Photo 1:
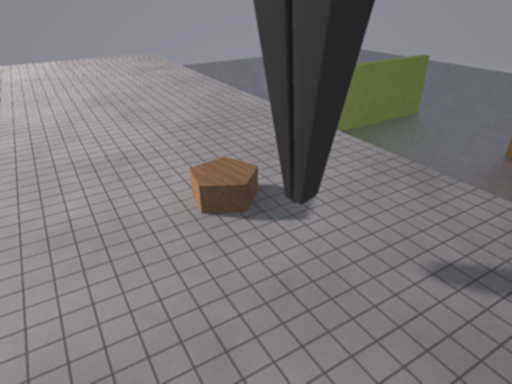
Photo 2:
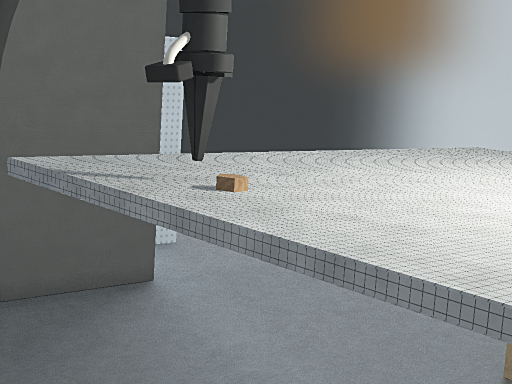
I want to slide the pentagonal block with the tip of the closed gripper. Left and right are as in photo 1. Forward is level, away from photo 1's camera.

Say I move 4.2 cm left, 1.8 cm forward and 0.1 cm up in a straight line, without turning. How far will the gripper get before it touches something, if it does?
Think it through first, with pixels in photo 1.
Path of the gripper's tip: (301, 198) to (218, 180)
Height above the table: 3.2 cm to 3.3 cm
Nothing is in the way.
Answer: All the way
